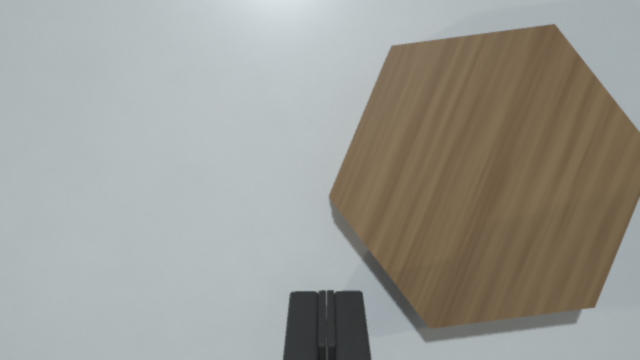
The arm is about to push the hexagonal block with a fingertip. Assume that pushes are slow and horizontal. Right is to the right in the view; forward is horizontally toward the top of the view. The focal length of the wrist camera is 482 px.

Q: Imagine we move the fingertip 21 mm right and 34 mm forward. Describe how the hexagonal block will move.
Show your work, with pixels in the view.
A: The push goes from (326, 320) to (401, 202).
In the view, it goes mostly up.
The center of mass is at (484, 176).
The push's line passes left of the center of mass.
Pushing up, left of the center of mass, turns it clockwise.
Answer: It slides, and turns clockwise by about 15° (seen from above).

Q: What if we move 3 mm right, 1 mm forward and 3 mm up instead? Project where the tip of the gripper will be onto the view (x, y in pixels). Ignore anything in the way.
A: (337, 318)

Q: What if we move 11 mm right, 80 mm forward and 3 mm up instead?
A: (363, 38)

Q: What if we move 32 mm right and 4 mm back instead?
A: (439, 335)

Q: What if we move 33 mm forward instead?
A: (326, 204)
